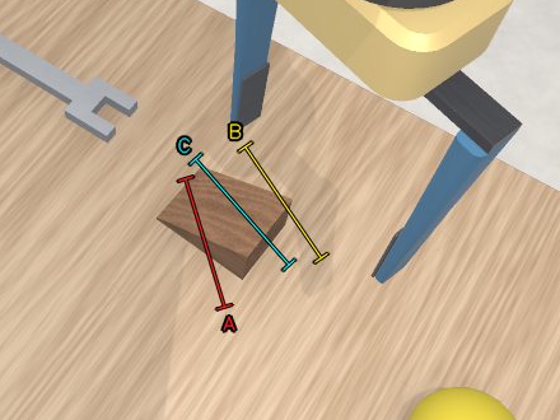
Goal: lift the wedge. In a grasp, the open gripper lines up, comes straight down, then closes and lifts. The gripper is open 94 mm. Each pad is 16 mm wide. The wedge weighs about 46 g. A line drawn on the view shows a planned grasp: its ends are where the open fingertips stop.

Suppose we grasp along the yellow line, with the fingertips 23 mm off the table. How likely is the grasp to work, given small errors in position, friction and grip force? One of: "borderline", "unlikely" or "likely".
unlikely
